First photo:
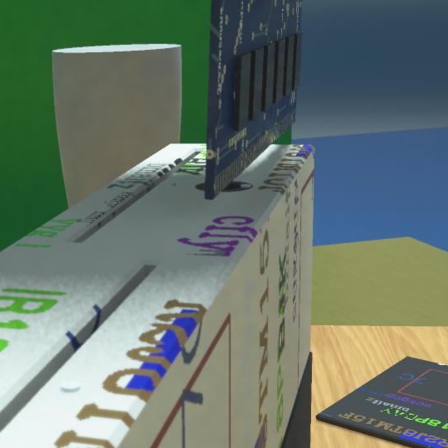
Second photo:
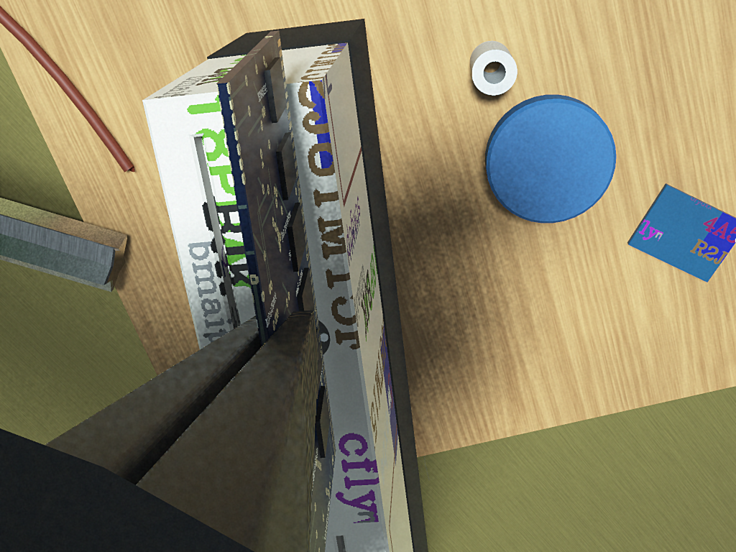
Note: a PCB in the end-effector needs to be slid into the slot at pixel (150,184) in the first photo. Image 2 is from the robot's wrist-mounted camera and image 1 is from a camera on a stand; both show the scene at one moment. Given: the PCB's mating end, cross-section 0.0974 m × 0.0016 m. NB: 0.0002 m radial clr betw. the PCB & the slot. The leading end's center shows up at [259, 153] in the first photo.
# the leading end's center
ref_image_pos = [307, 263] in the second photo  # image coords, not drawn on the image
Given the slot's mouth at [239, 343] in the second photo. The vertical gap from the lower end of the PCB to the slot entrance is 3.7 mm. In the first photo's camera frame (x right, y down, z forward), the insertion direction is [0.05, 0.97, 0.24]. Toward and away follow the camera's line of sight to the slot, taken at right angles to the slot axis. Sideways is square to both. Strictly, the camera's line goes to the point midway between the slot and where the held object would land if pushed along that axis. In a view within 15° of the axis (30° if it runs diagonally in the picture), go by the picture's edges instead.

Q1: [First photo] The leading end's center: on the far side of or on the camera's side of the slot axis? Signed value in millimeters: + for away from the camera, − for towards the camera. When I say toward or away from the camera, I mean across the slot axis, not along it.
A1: +15.5
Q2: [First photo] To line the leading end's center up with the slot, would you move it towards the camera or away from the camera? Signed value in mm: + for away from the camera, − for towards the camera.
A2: -15.5
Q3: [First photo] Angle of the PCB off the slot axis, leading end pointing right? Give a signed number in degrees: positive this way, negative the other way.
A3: -2
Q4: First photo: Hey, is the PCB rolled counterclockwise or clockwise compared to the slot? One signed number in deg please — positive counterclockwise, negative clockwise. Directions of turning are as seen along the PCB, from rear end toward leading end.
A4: -2
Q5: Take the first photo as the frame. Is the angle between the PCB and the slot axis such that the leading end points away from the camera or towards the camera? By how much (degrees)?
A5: 1° away
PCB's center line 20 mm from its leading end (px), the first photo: [263, 61]
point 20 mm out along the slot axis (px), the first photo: [148, 88]
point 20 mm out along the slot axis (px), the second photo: [219, 388]
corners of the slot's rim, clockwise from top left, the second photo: [194, 148], [203, 147], [277, 504], [269, 505]
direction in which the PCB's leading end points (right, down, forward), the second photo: [0.03, -0.41, 0.91]
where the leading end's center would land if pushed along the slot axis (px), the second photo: [309, 257]
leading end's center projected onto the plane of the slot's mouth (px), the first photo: [258, 169]
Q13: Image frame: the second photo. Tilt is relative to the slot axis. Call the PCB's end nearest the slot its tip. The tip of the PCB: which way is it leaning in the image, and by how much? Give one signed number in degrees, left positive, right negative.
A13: 2°
